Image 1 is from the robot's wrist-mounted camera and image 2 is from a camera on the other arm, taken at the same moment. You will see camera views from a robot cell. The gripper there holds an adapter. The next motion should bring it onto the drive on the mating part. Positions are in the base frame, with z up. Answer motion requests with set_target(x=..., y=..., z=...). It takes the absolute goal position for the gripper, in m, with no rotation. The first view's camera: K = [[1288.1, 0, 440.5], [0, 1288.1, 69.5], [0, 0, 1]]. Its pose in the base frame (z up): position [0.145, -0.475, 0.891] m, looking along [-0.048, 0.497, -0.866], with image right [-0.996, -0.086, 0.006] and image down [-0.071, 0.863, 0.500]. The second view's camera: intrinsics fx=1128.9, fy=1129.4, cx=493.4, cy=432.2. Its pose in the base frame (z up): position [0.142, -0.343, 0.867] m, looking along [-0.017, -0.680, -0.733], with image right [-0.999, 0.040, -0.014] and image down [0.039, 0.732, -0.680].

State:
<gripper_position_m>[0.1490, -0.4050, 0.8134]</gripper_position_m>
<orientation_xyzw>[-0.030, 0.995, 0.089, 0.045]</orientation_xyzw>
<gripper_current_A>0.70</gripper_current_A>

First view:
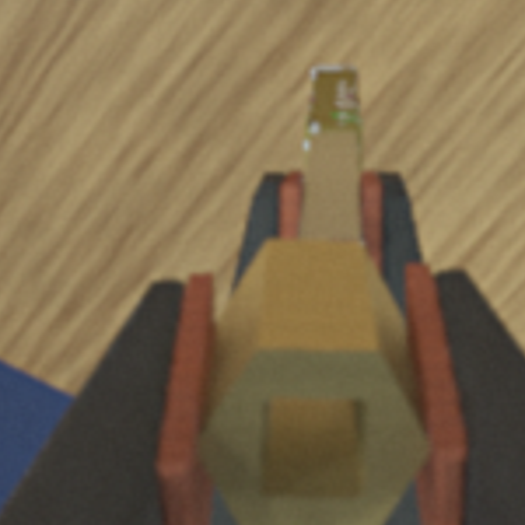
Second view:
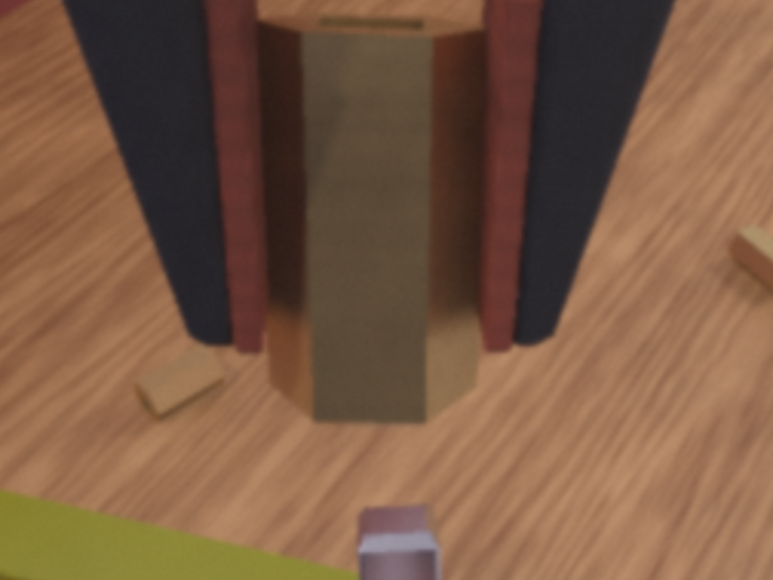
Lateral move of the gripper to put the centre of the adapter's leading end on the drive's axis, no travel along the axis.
set_target(x=0.1476, y=-0.4051, z=0.8133)
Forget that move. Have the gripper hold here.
set_target(x=0.1490, y=-0.4050, z=0.8134)
